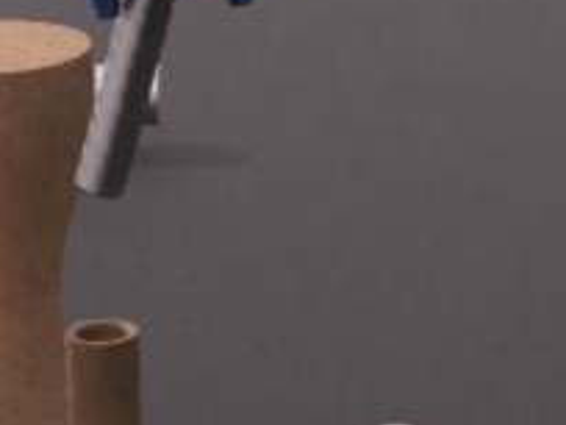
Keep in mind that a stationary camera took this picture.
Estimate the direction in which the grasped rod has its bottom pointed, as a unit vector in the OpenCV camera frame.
[-0.25, 0.91, 0.34]

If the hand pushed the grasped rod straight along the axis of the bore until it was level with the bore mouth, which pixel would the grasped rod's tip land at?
[104, 334]

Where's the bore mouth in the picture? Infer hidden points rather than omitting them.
[102, 331]

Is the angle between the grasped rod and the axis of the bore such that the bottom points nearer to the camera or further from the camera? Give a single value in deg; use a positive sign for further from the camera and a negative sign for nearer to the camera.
-1

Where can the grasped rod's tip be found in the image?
[98, 192]

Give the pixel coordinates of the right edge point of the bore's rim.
[128, 330]

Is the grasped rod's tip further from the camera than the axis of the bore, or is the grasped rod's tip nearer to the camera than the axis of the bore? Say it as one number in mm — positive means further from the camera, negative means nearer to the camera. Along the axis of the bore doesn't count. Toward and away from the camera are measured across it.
-1.8

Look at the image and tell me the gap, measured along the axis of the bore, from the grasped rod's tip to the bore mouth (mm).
27.6

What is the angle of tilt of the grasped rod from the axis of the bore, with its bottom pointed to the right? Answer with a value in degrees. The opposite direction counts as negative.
-17

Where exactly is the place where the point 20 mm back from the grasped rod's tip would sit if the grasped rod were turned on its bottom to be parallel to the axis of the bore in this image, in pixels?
[93, 85]
